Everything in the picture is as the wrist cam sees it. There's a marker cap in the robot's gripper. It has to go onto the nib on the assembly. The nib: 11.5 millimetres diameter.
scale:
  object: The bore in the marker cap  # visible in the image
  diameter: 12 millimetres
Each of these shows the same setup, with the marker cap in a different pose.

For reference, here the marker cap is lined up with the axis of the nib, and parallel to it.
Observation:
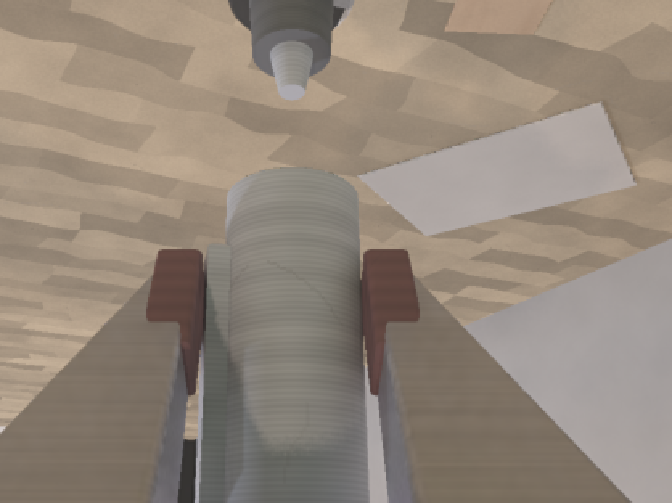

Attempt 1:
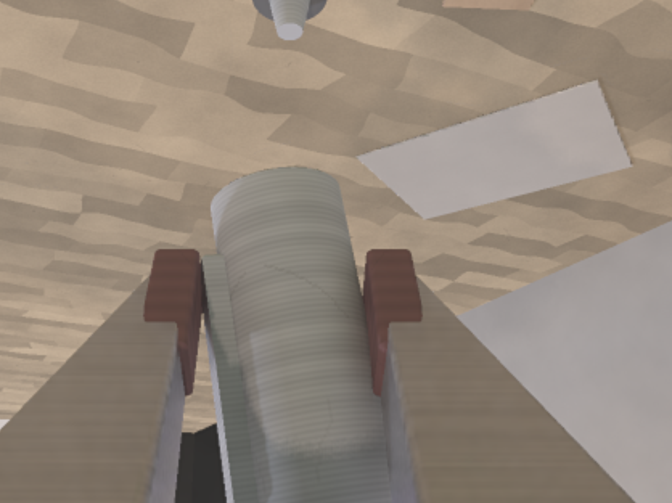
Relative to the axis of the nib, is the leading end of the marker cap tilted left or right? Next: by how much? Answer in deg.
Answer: left, 9°
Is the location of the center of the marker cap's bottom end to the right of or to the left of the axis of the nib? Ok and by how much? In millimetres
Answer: left, 1.8 mm
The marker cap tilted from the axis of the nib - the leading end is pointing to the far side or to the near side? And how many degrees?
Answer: 0°
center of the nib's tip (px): (289, 31)
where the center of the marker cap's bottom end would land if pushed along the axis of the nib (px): (276, 31)

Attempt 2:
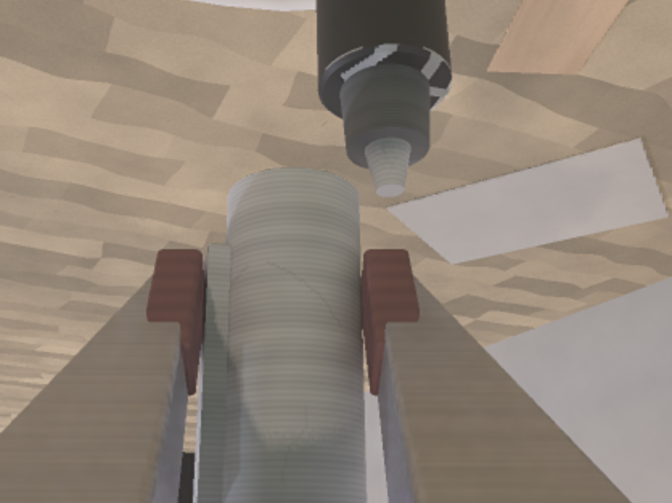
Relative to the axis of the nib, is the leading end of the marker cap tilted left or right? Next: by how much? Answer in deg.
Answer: right, 1°
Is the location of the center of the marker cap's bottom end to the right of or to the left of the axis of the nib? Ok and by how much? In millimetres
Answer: left, 11.8 mm
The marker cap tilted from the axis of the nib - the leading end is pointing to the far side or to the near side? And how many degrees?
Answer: near side, 1°
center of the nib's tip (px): (390, 190)
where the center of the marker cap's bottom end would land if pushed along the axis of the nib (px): (293, 190)

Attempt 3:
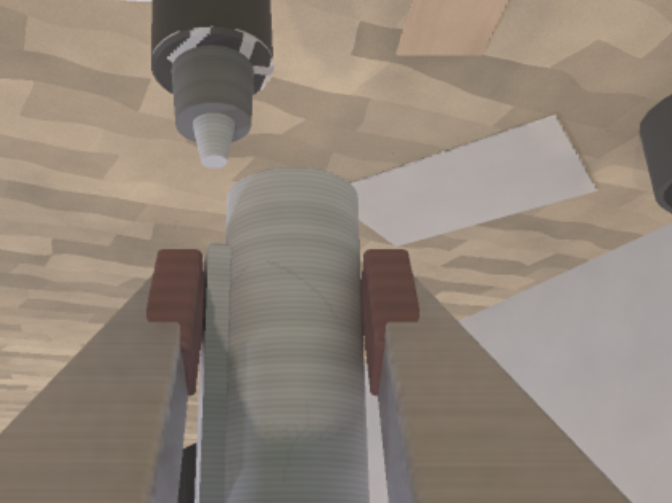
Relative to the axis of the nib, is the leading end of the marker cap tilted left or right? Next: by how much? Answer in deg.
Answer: right, 3°
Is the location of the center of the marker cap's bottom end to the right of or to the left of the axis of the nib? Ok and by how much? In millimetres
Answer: right, 9.8 mm
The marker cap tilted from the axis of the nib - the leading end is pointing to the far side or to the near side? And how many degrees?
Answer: 0°
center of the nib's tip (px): (214, 161)
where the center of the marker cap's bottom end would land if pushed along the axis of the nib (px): (288, 134)

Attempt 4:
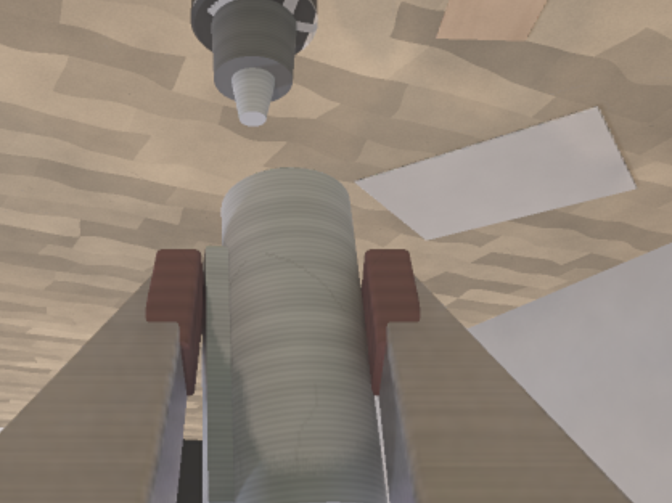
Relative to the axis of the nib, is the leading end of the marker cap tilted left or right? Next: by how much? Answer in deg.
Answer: left, 3°
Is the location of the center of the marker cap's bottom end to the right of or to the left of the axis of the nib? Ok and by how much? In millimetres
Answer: right, 4.2 mm
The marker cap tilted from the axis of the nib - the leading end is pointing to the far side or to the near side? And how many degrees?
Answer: far side, 9°
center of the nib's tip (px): (252, 119)
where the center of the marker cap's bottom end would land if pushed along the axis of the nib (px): (285, 122)
